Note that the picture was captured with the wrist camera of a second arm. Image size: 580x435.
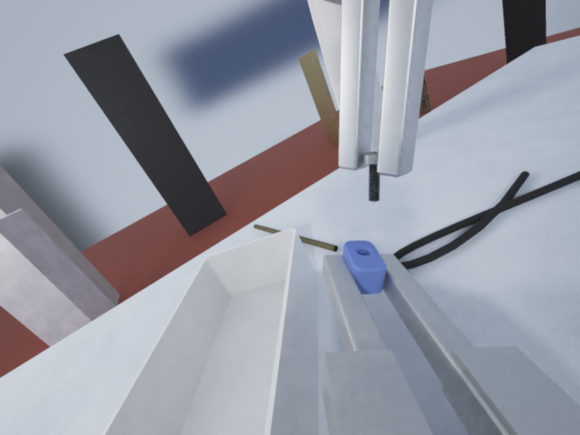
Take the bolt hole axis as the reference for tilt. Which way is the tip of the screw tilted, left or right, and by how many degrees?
Right, 6 degrees

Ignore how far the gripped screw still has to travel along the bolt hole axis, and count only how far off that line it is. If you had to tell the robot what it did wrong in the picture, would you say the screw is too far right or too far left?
I'd say it's too far right.

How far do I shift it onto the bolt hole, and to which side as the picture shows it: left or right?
2 mm to the left

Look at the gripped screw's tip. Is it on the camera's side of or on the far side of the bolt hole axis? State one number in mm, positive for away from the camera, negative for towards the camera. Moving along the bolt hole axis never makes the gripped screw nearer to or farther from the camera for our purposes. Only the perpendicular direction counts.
3

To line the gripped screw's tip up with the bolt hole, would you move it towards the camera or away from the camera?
towards
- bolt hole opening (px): (363, 250)
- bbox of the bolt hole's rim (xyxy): [357, 247, 370, 254]
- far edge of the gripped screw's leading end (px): (374, 198)
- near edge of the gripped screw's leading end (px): (373, 201)
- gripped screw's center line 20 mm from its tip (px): (374, 162)
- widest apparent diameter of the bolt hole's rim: 13 px
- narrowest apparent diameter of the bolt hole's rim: 7 px
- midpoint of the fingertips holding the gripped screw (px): (372, 170)
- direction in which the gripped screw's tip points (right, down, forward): [0.08, 0.94, 0.33]
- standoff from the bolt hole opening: 30 mm
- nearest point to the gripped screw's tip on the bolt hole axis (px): (370, 202)
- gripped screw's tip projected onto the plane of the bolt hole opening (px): (367, 248)
